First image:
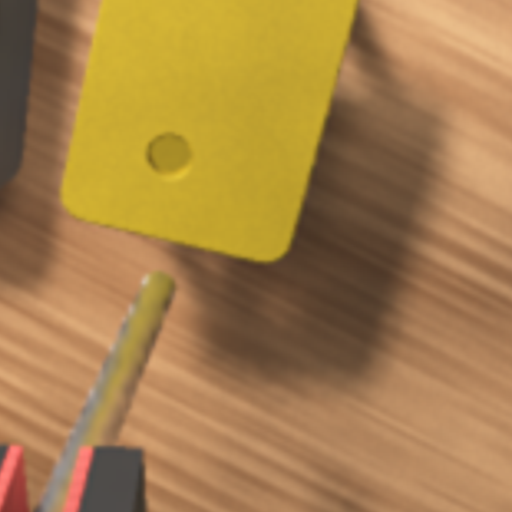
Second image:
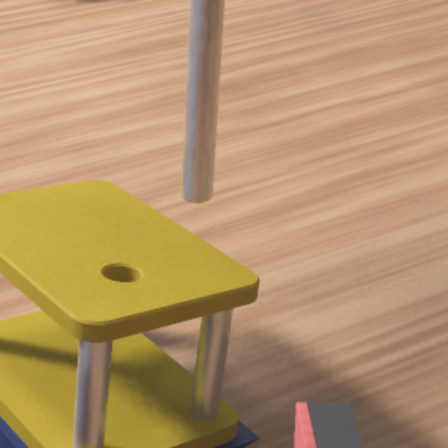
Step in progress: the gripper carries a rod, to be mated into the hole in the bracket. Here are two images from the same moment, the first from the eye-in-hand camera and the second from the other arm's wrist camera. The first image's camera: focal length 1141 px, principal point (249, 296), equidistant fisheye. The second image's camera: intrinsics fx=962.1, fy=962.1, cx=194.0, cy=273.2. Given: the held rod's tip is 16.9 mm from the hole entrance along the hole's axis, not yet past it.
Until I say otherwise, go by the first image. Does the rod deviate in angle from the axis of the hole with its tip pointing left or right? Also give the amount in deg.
Right, 5°
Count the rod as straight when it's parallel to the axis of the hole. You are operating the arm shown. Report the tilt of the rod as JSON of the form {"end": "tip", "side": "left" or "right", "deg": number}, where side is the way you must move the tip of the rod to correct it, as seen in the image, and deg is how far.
{"end": "tip", "side": "left", "deg": 5}
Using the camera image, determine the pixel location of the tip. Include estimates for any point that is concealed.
(159, 286)
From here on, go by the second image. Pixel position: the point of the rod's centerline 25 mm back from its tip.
(206, 21)
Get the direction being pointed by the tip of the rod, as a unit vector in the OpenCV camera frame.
[-0.05, 0.87, 0.48]
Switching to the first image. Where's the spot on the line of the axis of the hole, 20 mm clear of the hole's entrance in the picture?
(158, 197)
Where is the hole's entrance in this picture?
(169, 157)
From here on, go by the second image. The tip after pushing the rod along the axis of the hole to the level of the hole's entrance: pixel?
(184, 303)
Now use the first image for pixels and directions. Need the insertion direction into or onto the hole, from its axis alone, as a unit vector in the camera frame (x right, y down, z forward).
[0.00, -0.37, 0.93]
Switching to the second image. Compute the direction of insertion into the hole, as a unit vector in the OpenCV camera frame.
[-0.11, 0.89, 0.43]
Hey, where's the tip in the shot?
(196, 198)
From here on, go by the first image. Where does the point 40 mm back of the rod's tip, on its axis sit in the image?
(98, 426)
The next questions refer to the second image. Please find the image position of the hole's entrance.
(122, 272)
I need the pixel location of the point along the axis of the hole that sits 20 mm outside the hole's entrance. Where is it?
(132, 150)
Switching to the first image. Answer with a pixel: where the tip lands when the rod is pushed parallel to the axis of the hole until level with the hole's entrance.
(168, 244)
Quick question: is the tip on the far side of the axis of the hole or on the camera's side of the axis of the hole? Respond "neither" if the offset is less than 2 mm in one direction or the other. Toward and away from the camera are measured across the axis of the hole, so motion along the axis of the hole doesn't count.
Far side
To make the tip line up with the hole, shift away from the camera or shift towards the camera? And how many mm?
Towards, 13 mm
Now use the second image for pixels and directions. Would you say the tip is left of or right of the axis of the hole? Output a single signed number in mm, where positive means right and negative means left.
10
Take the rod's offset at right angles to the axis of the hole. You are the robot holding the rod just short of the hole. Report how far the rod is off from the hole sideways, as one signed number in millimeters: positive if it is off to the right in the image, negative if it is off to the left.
+10 mm
